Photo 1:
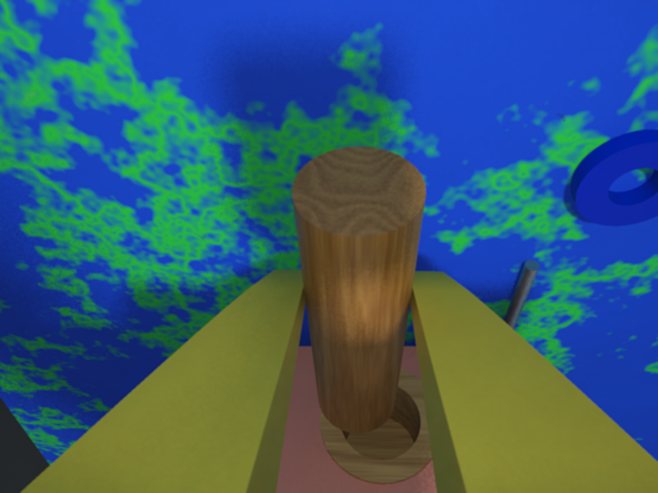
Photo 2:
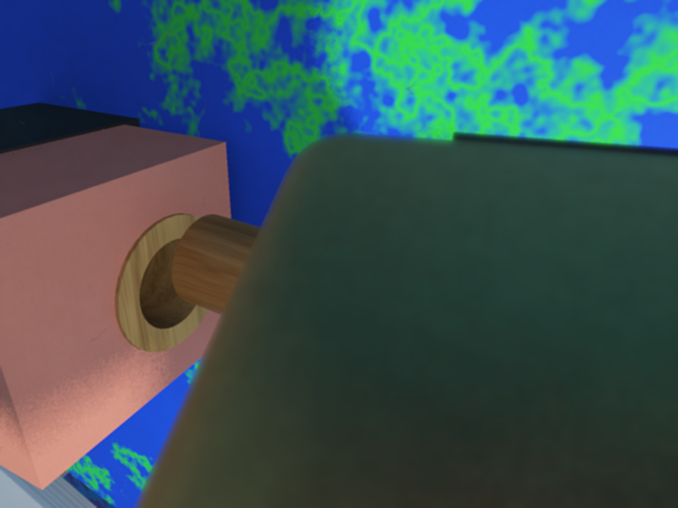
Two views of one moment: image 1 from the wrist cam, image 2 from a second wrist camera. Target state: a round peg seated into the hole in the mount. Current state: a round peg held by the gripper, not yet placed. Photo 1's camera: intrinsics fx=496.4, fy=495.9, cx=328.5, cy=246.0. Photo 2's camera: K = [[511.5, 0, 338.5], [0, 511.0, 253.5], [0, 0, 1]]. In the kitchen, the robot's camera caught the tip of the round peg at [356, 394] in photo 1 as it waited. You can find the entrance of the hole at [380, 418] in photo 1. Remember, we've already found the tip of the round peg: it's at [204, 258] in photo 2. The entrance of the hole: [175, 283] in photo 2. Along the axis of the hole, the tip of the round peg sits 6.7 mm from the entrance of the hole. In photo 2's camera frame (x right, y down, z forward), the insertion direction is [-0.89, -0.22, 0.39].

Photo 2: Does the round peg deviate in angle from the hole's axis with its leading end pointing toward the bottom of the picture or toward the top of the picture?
up
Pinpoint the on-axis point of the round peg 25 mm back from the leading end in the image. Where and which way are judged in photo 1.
[357, 354]
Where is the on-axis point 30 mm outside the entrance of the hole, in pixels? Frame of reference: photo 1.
[380, 372]
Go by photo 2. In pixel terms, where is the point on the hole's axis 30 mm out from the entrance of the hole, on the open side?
[271, 314]
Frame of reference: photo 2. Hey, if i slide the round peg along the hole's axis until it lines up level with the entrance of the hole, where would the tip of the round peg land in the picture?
[185, 253]
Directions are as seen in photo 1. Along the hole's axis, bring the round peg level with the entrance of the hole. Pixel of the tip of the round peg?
[357, 403]
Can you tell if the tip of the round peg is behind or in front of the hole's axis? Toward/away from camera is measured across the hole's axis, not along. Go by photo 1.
behind
